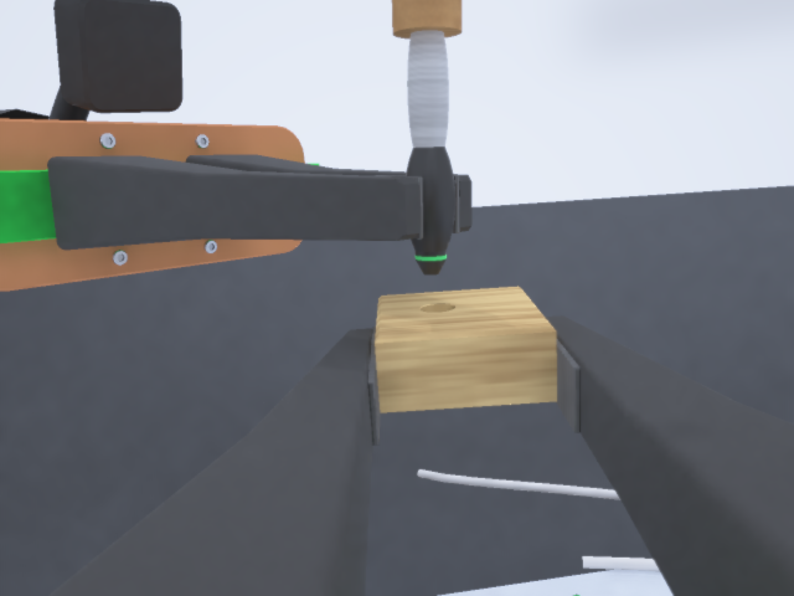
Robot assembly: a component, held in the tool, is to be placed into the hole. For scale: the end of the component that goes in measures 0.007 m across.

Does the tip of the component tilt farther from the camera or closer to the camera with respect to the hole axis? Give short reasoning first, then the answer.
If it were straight, the component would be seen about 78° from end-on
It's seen about 81° from end-on
Its tail end leans 81 - 78 = 3° farther from the camera, so its tip points closer to the camera
Answer: Closer
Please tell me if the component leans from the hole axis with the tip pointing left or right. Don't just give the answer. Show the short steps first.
Tip at (431, 273)
50 mm back along its center line: (427, 40)
If it were straight, that would be at (417, 39)
The difference has a component of 9.4 px right
At about 4.76 px/mm, that's 9.4 / 4.76 = 2.0 mm
Its tail end leans asin(2.0 / 50) = 2° that way, so its tip points left
Answer: Left
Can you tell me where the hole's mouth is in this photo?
(437, 307)
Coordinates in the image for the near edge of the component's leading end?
(431, 275)
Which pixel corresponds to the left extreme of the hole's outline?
(420, 308)
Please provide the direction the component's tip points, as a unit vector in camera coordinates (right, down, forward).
[0.03, 0.98, 0.19]
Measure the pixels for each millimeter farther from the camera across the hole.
1.1
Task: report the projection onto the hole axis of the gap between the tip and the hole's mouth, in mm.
8.5
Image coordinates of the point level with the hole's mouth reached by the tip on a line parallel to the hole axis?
(433, 310)
